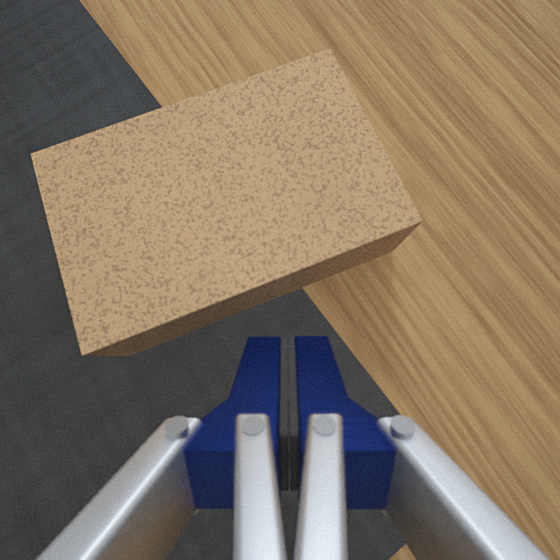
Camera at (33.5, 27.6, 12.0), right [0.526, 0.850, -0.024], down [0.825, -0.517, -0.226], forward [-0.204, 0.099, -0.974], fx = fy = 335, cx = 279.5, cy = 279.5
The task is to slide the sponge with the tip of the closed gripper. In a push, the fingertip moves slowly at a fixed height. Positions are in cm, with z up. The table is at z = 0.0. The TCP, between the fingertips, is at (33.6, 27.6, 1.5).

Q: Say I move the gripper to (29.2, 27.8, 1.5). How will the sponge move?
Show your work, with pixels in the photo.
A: The push goes from (288, 361) to (223, 239).
In the photo, it goes mostly up.
The center of mass is at (227, 206).
The push's line passes left of the center of mass.
Pushing up, left of the center of mass, turns it clockwise.
Answer: It slides, and turns clockwise by about 20° (seen from above).
